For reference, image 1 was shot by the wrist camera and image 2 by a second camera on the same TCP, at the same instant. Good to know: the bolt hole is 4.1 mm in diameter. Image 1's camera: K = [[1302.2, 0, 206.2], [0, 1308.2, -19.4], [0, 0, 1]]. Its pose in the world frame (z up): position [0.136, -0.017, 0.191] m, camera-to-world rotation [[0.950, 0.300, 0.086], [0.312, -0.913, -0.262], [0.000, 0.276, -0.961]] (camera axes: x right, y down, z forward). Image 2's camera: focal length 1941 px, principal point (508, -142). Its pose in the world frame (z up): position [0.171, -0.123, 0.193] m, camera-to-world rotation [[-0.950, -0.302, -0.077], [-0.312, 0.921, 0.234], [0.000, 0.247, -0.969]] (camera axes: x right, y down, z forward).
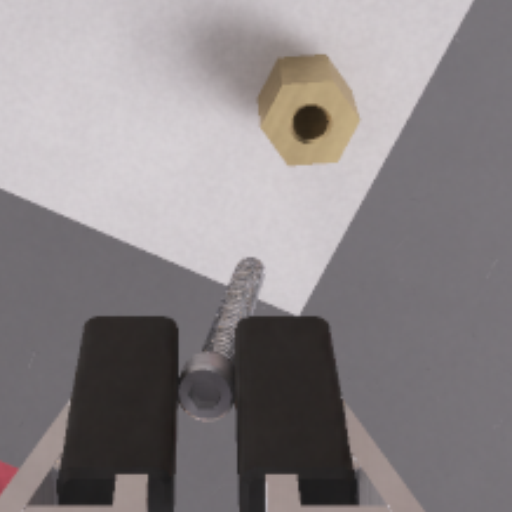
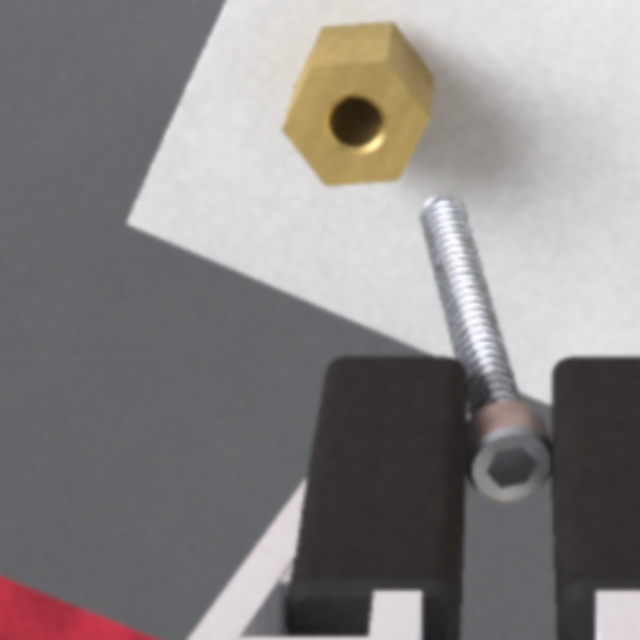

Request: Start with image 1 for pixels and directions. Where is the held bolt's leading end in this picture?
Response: (250, 270)
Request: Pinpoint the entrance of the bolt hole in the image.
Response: (310, 124)
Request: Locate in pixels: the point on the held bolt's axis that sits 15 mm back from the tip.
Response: (225, 337)
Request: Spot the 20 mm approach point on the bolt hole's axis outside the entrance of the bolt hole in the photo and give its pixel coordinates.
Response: (325, 202)
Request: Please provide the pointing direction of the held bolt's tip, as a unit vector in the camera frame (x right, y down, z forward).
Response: [0.17, -0.16, 0.97]
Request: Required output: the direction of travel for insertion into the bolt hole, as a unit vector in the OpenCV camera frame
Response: [0.00, -0.28, 0.96]
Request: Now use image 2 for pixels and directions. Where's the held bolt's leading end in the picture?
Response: (442, 212)
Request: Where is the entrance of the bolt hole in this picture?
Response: (355, 124)
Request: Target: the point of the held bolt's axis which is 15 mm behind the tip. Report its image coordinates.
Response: (480, 351)
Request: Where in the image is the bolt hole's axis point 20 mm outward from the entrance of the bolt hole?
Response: (332, 238)
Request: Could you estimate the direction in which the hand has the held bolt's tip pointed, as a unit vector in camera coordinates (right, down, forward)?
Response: [-0.17, -0.35, 0.92]
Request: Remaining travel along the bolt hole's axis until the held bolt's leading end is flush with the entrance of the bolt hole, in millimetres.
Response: 26 mm
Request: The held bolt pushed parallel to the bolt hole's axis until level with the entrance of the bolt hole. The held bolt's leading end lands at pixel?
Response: (453, 69)
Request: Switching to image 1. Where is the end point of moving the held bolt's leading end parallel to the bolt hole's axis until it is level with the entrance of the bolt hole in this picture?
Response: (243, 160)
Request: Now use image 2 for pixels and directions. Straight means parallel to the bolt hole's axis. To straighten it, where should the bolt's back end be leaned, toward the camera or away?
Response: It should be leaned toward the camera.
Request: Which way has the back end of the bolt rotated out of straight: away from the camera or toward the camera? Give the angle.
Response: Away from the camera, 5°
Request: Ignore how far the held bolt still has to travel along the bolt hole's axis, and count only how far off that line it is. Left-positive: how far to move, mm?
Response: 7 mm
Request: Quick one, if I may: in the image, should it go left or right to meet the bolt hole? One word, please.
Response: left
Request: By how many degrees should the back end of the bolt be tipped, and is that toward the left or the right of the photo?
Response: 11°, toward the left.
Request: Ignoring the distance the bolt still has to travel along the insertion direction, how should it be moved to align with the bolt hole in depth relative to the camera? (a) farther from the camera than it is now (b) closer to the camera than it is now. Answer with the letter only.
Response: a
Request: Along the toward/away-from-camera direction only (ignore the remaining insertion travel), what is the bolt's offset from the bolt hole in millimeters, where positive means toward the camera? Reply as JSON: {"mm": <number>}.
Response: {"mm": 5}
